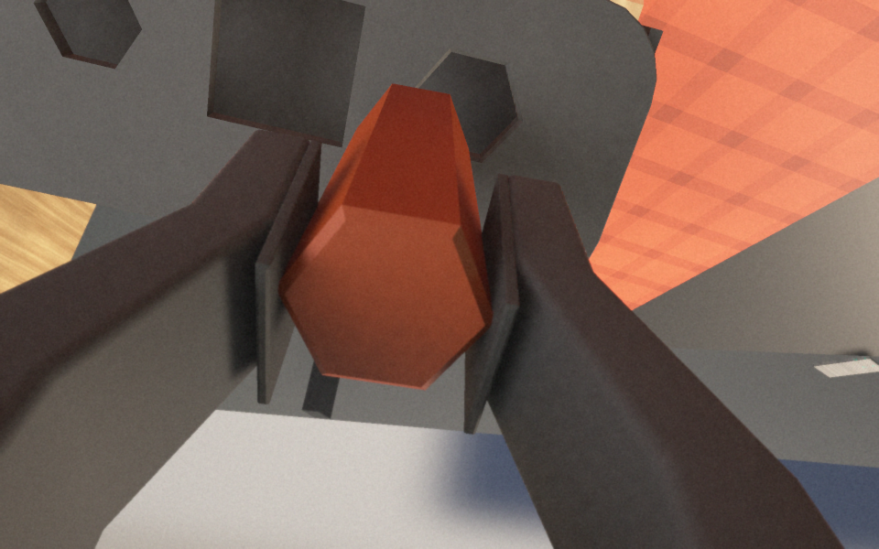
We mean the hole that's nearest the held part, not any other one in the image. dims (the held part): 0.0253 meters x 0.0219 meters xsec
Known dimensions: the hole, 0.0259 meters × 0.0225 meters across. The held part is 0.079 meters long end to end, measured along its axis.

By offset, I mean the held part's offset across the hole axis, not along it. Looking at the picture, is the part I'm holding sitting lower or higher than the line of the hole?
lower

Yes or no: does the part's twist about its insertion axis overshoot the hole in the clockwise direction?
No

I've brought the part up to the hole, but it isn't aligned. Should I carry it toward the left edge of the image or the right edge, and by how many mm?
The right edge, 12.3 mm

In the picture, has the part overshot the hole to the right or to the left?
It has overshot to the left.

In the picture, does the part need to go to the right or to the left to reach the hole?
It needs to go to the right.
